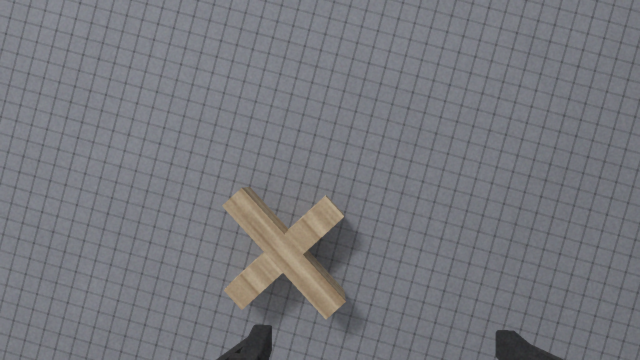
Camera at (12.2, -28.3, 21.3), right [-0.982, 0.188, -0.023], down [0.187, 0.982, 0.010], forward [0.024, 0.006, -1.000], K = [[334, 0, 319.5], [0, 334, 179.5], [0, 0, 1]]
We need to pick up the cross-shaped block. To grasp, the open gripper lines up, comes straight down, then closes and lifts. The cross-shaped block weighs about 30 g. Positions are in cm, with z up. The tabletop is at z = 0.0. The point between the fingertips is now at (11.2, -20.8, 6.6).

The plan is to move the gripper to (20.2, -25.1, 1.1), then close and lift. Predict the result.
A finger hits the cross-shaped block on the way in.

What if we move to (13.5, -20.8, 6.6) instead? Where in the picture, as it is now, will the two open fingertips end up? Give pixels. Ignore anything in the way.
(221, 347) and (443, 352)

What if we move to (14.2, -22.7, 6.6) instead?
(197, 308) and (419, 313)

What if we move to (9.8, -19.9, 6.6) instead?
(306, 350) and (529, 356)

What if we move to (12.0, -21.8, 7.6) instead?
(244, 329) and (482, 335)

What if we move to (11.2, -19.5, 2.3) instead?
(288, 323) and (461, 327)

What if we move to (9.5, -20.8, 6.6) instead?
(309, 331) and (533, 336)
